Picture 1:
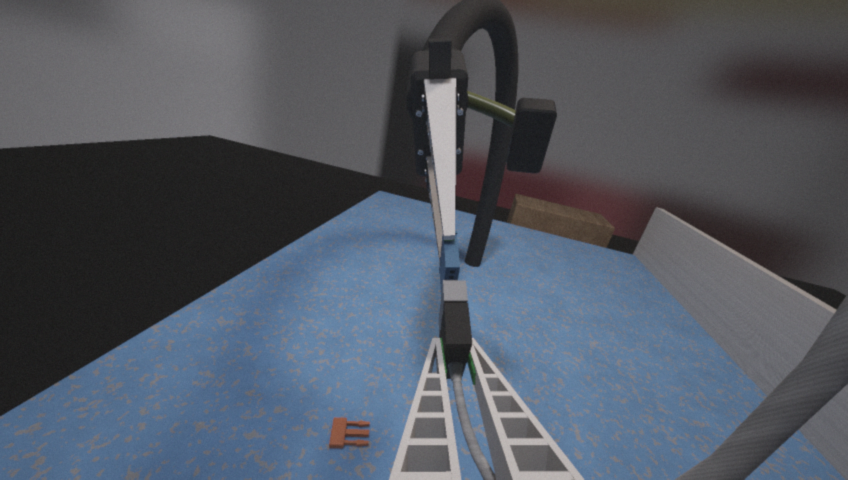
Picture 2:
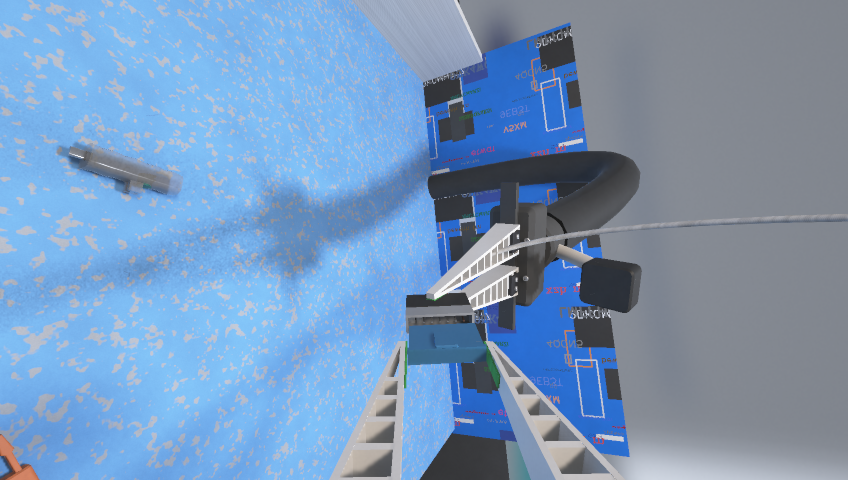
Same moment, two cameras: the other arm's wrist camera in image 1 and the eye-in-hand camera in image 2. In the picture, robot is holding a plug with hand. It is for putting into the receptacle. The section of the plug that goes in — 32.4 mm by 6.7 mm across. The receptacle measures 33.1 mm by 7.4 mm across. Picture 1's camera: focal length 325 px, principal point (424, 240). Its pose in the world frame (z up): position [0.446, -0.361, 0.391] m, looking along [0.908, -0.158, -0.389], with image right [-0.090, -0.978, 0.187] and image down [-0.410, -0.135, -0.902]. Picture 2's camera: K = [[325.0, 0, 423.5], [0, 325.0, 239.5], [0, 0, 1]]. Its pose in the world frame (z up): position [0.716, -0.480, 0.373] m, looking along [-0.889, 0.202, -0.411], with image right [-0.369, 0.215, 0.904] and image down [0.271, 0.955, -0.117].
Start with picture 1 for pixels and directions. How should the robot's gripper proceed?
It's lined up and straight, so slide it straight in.
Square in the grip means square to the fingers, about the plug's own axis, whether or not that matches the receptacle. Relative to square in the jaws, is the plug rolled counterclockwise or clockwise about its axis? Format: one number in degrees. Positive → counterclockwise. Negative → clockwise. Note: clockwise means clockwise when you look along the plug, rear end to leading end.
3
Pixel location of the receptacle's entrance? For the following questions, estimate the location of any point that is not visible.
(451, 301)
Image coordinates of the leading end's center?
(450, 287)
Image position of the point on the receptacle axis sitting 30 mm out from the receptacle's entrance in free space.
(447, 253)
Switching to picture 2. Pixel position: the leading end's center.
(442, 330)
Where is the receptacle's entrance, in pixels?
(440, 323)
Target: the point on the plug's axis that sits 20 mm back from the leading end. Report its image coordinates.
(446, 352)
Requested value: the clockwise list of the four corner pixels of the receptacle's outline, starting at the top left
(408, 317), (471, 315), (471, 328), (408, 331)
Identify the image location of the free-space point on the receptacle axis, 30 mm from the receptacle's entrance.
(446, 354)
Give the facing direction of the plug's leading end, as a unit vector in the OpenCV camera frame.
[-0.04, -0.20, 0.98]
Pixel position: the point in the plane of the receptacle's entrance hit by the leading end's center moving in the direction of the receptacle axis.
(440, 323)
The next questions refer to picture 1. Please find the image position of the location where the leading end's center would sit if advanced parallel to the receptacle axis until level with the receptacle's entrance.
(451, 301)
